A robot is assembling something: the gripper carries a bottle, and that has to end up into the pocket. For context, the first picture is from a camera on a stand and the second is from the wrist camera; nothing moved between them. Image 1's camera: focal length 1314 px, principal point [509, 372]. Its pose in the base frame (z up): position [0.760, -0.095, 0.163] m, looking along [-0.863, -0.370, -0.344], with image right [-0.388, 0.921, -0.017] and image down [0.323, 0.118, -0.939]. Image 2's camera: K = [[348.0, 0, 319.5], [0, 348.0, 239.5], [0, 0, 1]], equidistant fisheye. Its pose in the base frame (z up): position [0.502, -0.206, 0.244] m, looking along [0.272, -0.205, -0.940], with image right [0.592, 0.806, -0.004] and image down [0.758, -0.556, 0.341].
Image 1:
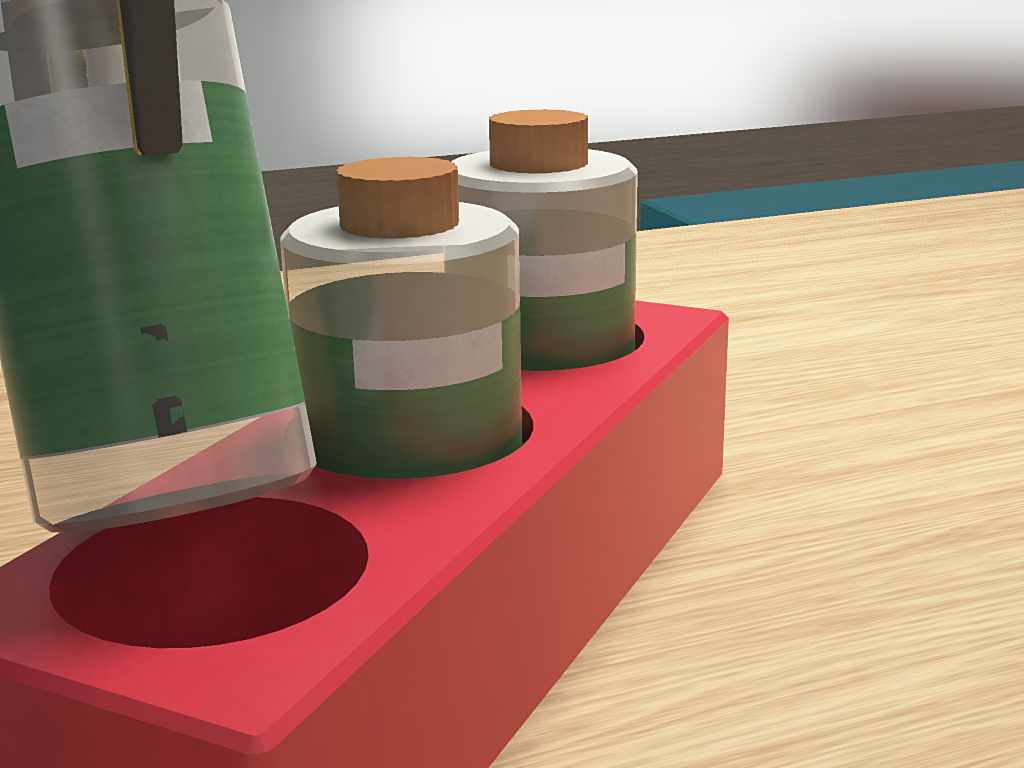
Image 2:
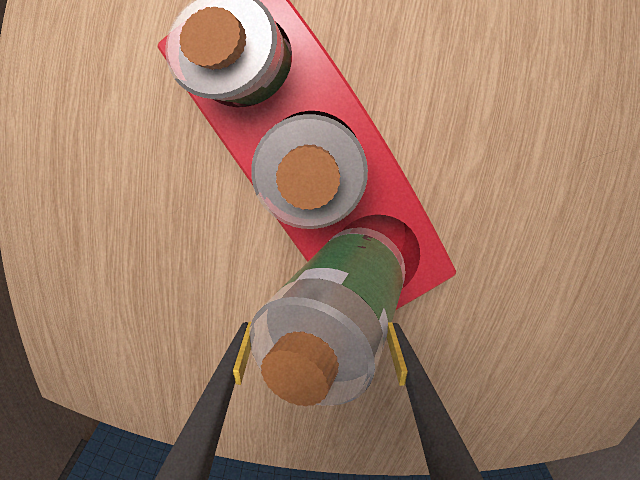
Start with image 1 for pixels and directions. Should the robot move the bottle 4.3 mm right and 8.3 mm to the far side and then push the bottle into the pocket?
Not yet. That move goes the wrong way. Swing the bottle's rear end 4.6 degrees right and 19.0 degrees to the near side, pivoting on its leading end. Move the bottle 4.3 mm right and 8.3 mm to the near side. Then slide it straight in.
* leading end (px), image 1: [180, 501]
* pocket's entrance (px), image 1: [212, 564]
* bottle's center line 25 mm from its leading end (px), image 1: [154, 366]
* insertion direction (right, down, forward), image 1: [0.02, 0.94, 0.34]
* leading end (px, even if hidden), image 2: [362, 268]
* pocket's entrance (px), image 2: [375, 258]
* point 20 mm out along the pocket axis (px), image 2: [381, 272]
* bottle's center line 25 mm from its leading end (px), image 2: [351, 286]
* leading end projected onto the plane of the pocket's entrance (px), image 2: [361, 261]
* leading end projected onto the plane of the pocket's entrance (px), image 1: [185, 547]
